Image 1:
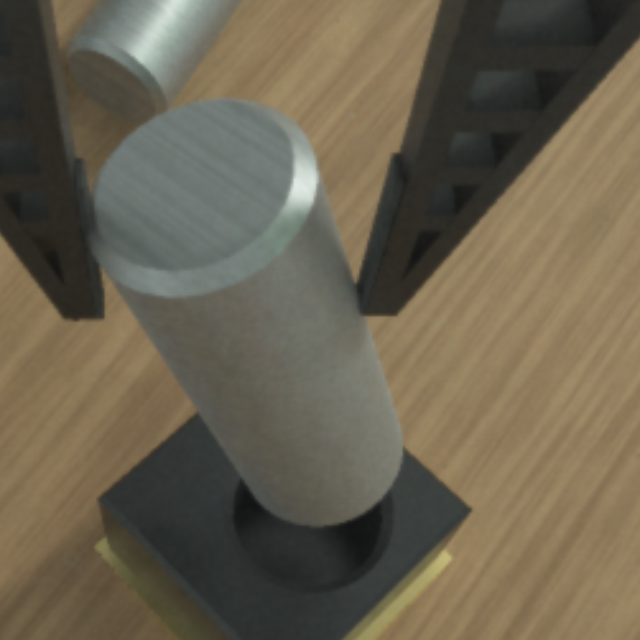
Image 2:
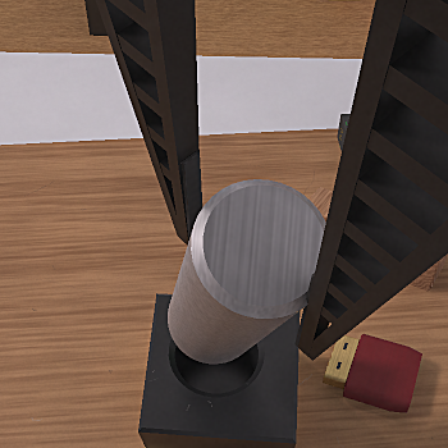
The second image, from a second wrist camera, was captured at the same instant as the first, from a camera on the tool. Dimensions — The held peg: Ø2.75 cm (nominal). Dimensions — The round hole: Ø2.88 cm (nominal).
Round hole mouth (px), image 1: [308, 508]
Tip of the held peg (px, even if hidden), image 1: [322, 453]
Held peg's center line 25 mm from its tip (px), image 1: [291, 387]
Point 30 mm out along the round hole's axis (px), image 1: [325, 451]
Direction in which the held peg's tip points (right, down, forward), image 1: [0.31, 0.45, 0.83]
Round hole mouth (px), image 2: [216, 351]
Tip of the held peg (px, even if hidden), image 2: [212, 319]
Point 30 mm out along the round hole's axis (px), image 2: [214, 312]
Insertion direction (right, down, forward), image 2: [0.03, 0.41, 0.91]
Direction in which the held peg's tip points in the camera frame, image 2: [-0.13, 0.16, 0.98]
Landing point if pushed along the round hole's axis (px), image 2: [214, 353]
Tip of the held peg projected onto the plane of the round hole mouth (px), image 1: [307, 503]

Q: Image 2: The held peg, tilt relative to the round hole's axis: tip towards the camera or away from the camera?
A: Away

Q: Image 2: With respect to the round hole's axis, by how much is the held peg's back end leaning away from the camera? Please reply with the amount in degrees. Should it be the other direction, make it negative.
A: -15

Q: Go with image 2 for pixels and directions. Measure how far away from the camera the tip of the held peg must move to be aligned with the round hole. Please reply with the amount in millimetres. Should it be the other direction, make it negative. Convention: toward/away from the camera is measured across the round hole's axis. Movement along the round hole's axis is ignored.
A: 0.7

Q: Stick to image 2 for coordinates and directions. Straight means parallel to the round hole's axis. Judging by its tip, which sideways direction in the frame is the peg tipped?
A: Left
